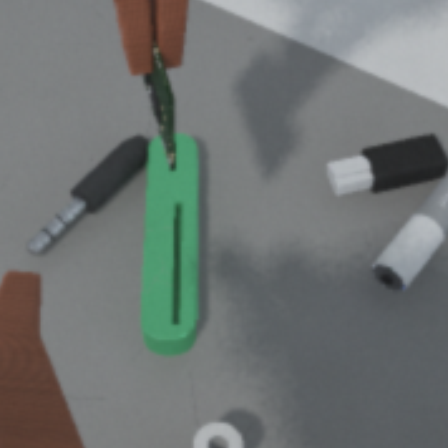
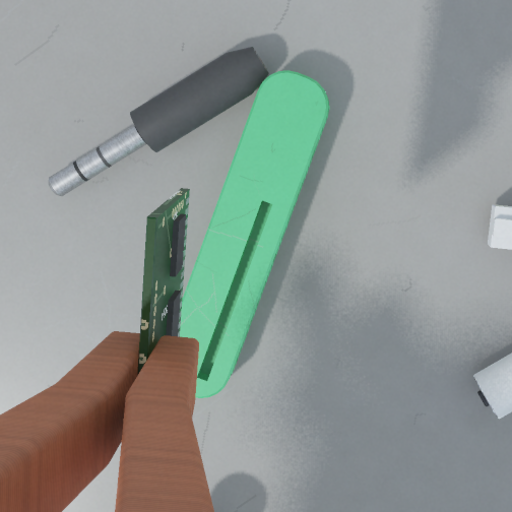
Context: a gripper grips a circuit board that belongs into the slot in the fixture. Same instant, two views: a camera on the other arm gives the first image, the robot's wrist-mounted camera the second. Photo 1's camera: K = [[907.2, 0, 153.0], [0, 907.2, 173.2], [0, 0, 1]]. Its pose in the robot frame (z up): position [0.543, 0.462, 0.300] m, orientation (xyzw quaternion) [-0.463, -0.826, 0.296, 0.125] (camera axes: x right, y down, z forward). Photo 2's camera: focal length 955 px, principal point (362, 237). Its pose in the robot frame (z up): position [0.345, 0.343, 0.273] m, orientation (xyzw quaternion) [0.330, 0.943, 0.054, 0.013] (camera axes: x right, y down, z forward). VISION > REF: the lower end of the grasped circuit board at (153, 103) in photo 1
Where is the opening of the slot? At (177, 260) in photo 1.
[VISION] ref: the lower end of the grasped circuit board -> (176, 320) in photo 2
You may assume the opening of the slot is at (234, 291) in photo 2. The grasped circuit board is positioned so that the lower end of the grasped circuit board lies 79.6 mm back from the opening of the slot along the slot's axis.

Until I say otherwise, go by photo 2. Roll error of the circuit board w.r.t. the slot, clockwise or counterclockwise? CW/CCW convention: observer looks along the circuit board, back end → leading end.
Counterclockwise
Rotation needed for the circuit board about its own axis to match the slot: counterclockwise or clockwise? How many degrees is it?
Clockwise, 15°
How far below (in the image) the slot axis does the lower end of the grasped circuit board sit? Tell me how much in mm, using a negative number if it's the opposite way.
-7.9
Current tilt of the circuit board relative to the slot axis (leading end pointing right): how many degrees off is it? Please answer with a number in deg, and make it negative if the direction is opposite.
-1
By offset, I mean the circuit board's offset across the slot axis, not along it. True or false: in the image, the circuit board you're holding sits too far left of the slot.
True
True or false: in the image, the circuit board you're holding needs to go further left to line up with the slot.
False
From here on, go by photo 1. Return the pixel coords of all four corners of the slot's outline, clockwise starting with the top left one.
(174, 202), (182, 202), (180, 324), (171, 324)
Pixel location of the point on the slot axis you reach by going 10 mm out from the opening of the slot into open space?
(176, 245)
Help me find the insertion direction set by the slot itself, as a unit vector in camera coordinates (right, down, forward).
[0.07, 0.61, 0.79]
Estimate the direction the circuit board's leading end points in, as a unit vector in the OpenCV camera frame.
[0.03, 0.55, 0.83]
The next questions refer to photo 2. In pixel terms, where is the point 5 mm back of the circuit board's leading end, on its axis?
(172, 327)
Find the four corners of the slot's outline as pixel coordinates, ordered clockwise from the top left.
(262, 200), (272, 204), (207, 381), (196, 377)
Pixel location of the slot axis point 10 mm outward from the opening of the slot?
(229, 298)
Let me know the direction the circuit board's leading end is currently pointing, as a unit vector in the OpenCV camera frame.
[-0.03, -0.18, 0.98]
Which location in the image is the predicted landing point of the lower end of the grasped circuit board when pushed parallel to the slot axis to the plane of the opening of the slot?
(229, 263)
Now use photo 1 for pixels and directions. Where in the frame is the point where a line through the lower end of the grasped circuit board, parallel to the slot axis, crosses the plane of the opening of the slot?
(167, 244)
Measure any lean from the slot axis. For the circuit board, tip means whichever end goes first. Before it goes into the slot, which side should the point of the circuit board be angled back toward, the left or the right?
It should be angled back toward the right.
